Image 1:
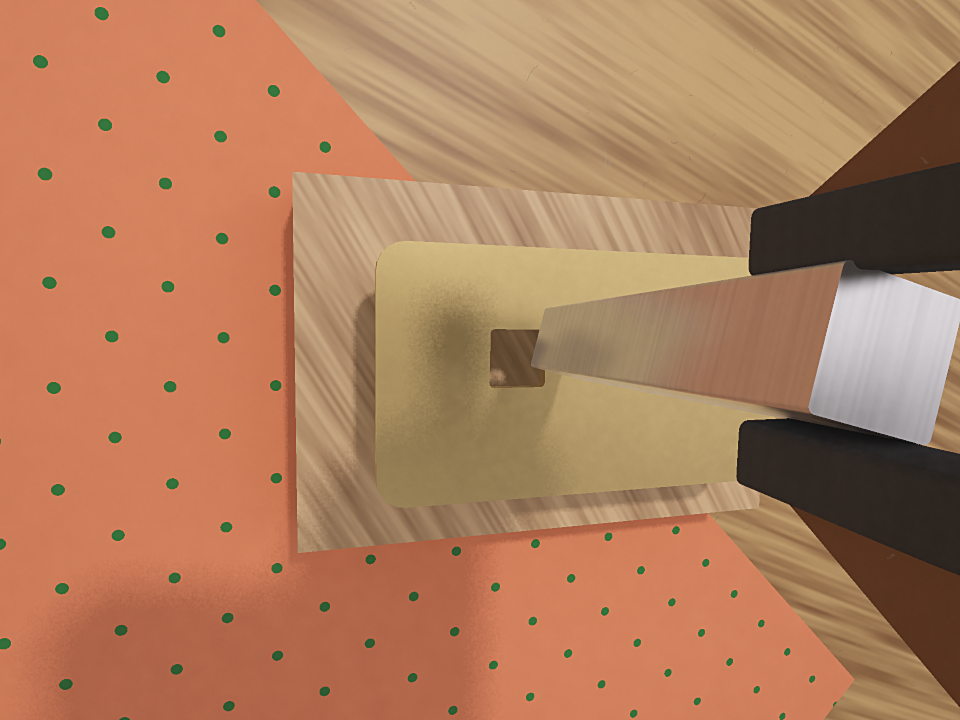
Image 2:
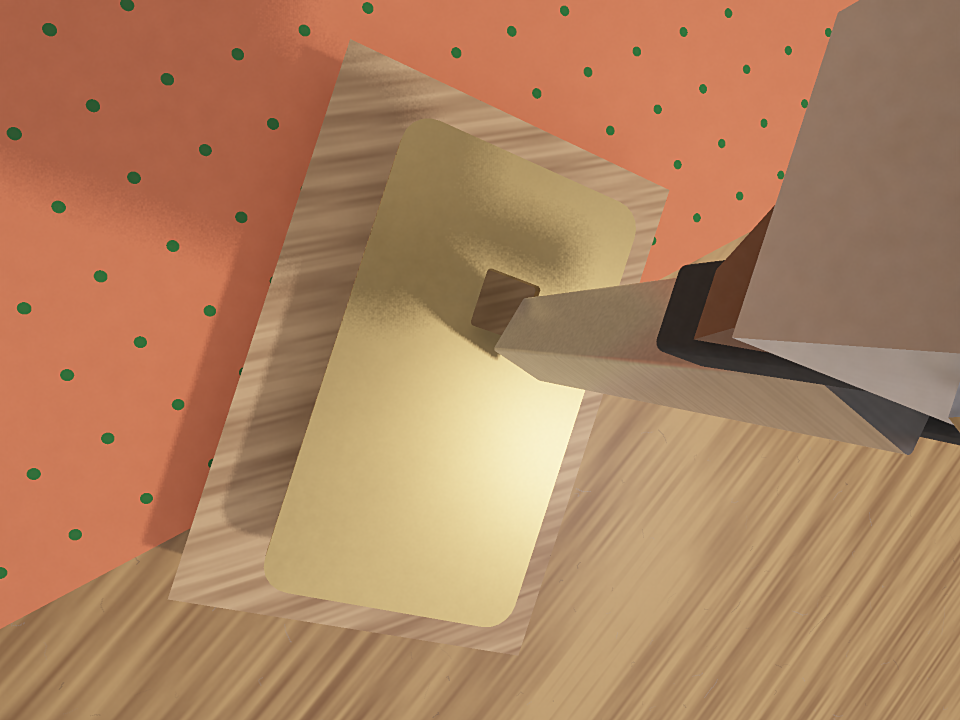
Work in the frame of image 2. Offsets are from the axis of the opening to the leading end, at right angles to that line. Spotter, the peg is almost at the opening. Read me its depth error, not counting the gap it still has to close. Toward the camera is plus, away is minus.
-2.2 mm
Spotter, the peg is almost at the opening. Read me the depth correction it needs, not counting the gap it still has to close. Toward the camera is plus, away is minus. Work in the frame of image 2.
+2.2 mm
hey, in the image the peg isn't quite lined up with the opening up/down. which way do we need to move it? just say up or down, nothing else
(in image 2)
up
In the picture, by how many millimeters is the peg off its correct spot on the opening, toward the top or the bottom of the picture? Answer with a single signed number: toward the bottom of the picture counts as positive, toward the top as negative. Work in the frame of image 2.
+6.8 mm
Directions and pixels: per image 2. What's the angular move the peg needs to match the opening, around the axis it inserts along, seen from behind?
15 degrees counterclockwise
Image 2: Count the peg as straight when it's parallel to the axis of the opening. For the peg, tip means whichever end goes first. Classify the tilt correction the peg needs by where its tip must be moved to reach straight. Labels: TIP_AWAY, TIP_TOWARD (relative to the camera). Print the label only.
TIP_AWAY
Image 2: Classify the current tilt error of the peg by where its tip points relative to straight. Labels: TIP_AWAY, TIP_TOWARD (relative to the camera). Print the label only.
TIP_TOWARD
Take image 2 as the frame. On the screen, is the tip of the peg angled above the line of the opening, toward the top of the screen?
No
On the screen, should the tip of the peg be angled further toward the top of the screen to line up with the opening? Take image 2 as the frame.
Yes
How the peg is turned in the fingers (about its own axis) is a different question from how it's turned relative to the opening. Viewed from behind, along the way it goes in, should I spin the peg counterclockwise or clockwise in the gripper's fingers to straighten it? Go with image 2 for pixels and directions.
counterclockwise
